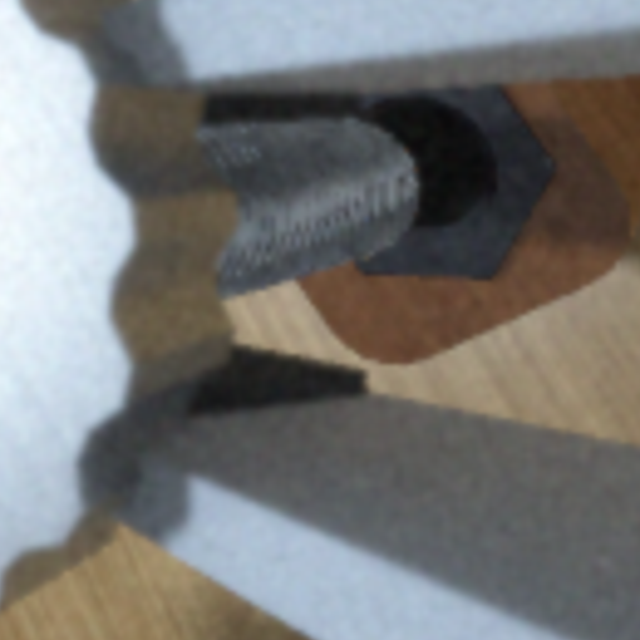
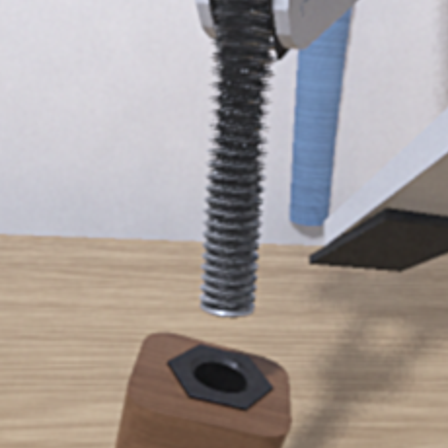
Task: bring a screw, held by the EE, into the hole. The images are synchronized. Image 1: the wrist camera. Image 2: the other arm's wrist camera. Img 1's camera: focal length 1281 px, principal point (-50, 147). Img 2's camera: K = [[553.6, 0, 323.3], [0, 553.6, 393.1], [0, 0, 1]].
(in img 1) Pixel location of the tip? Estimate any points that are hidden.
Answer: (349, 189)
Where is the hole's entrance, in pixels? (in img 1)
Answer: (414, 171)
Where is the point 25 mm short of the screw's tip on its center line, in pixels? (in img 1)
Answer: (293, 197)
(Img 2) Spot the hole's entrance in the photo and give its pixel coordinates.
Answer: (222, 373)
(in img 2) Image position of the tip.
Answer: (227, 309)
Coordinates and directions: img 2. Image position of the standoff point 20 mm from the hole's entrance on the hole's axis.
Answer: (235, 329)
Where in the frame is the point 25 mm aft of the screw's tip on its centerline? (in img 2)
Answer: (231, 238)
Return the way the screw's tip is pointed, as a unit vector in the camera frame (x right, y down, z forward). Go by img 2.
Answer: [-0.14, 0.89, 0.43]
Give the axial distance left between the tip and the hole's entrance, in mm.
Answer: 26.3
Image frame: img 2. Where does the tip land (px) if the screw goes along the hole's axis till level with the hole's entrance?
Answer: (209, 369)
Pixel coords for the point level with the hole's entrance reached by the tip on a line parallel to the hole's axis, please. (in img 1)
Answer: (400, 143)
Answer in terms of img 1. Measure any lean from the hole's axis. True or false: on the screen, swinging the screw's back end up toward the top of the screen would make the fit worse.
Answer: True
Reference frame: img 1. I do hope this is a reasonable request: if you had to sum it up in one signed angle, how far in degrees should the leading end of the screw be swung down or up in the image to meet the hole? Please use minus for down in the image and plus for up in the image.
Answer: +15°
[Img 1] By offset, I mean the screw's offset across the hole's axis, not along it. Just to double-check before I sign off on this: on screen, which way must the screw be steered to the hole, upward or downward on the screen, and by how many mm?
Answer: Downward, 4.2 mm
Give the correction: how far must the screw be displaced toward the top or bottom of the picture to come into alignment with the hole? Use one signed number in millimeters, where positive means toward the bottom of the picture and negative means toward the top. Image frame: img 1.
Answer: +4.2 mm
